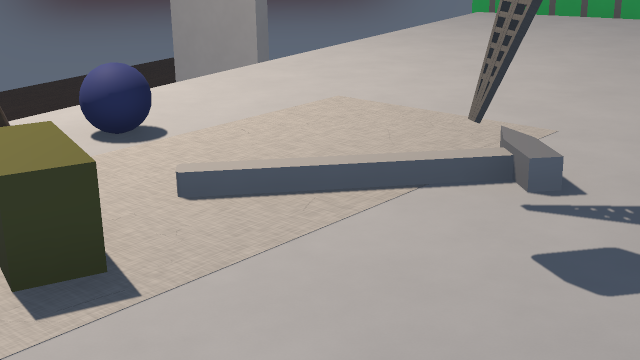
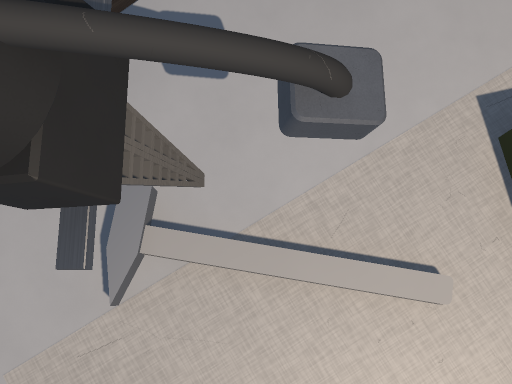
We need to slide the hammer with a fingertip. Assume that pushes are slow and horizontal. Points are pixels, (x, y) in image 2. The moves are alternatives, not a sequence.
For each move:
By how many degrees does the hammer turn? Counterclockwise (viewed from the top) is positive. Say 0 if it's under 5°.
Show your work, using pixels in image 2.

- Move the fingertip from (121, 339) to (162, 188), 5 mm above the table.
Center of mass: (153, 237)
Looking along the push, its line passes 5 mm left of the center of mass.
Pushing on the left turns it clockwise.
Answer: -39

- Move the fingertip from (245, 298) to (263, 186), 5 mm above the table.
Center of mass: (153, 237)
Looking along the push, its line passes 74 mm right of the center of mass.
Pushing on the right turns it counterclockwise.
Answer: 42

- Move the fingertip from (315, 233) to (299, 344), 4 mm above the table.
Center of mass: (153, 237)
Looking along the push, its line passes 117 mm left of the center of mass.
Pushing on the left turns it clockwise.
Answer: -30

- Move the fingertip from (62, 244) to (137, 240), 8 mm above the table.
Center of mass: (153, 237)
Looking along the push, its line passes 1 mm right of the center of mass.
That leaves almost no lever to turn it.
Answer: 0

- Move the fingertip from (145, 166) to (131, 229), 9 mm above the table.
Center of mass: (153, 237)
Looking along the push, its line passes 18 mm right of the center of mass.
Pushing on the right turns it counterclockwise.
Answer: 20

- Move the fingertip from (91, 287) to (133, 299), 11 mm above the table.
Center of mass: (153, 237)
Looking along the push, its line passes 46 mm right of the center of mass.
Pushing on the right turns it counterclockwise.
Answer: 15

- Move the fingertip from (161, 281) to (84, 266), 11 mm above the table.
Center of mass: (153, 237)
Looking along the push, its line passes 30 mm left of the center of mass.
Pushing on the left turns it clockwise.
Answer: -37

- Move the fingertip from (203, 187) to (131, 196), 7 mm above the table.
Center of mass: (153, 237)
Looking along the push, its line passes 34 mm right of the center of mass.
Pushing on the right turns it counterclockwise.
Answer: 25
